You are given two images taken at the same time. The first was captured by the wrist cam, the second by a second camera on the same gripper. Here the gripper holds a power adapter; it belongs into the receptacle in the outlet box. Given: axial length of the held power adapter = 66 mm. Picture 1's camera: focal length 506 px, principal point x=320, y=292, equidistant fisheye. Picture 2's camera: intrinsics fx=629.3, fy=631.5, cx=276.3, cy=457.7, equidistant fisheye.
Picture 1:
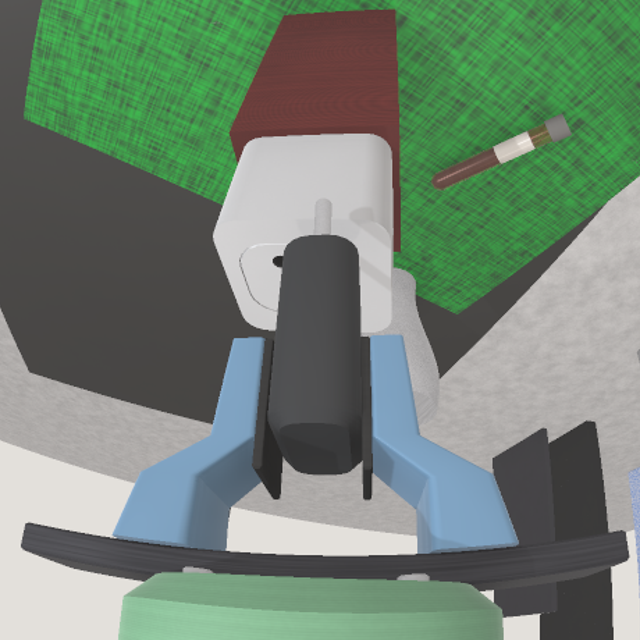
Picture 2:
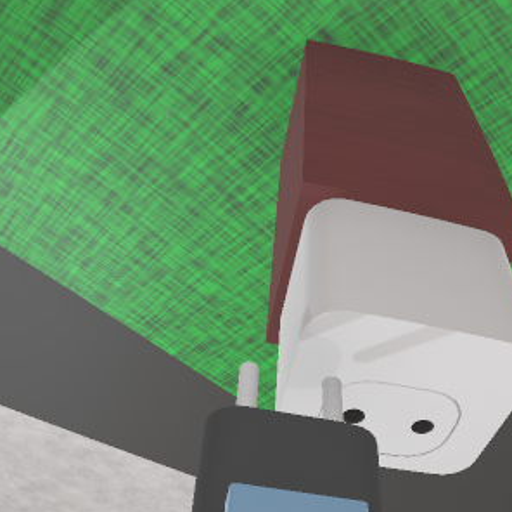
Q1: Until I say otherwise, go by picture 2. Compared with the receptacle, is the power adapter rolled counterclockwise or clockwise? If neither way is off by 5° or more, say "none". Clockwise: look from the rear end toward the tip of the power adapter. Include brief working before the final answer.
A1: Across its tip, its midline runs from x=240, y=365 to x=340, y=383
Matched to the receptacle, that would run from x=240, y=367 to x=340, y=381
So it's rolled about 2° clockwise
So: none

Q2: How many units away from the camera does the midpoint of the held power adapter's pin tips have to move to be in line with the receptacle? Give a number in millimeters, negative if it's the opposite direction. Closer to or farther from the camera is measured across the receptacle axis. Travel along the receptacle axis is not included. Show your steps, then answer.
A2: Picture 2: tip at x=291, y=374, receptacle at x=388, y=421
Picture 1: tip at x=326, y=228, receptacle at x=286, y=280
Let g be the gap along the axis, d the offset away from picture 2's camera, and s the offset to the right in picture 2
s ≈ -23.3 mm
In picture 2 it looks -12.3 mm out along the axis: 0.8 g + 0.6 d + 0.05 s = -12.3
In picture 1 it looks 8.1 mm across the axis (right is positive): -0.85 d + 0.53 s = 8.1
Solving: g = 4.1 mm, d = -24.1 mm
So: 24.1

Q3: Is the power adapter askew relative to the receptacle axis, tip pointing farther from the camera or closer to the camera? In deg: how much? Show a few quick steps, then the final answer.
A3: If it were straight, the power adapter would be seen about 48° from end-on
It's seen about 44° from end-on
Its rear end leans 48 - 44 = 4° closer to the camera, so its tip points farther from the camera
So: farther, 4°

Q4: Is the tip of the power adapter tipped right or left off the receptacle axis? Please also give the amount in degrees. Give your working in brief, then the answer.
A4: Tip at x=291, y=374
30 mm back along its center line: x=288, y=481
If it were straight, that would be at x=286, y=488
The difference has a component of 3.5 px right
At about 5.06 px/mm, that's 3.5 / 5.06 = 0.7 mm
Its rear end leans asin(0.7 / 30) = 1° that way, so its tip points left
So: left, 1°

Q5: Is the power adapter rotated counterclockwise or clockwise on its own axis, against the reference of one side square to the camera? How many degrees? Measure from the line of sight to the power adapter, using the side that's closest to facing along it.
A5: clockwise, 12°
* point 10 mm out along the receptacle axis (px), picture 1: x=282, y=304
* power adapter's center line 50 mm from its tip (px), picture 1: x=321, y=386
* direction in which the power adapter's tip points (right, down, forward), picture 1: [0.03, -0.78, 0.62]
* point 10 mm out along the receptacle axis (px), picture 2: x=390, y=453
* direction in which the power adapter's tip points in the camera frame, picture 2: [0.03, -0.78, 0.62]
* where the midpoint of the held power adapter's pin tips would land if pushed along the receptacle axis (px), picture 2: x=291, y=360
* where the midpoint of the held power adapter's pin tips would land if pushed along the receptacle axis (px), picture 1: x=327, y=217

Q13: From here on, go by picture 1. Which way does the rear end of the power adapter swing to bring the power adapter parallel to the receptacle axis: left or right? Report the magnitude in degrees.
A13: left, 4°

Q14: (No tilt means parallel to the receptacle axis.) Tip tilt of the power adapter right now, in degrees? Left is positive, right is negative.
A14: +4°

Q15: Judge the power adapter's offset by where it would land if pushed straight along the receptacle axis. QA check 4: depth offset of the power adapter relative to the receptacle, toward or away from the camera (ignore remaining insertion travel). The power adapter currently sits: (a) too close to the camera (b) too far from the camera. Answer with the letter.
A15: a

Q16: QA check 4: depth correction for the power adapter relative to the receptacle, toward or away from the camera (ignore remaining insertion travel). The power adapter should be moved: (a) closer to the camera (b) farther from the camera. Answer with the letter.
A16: b
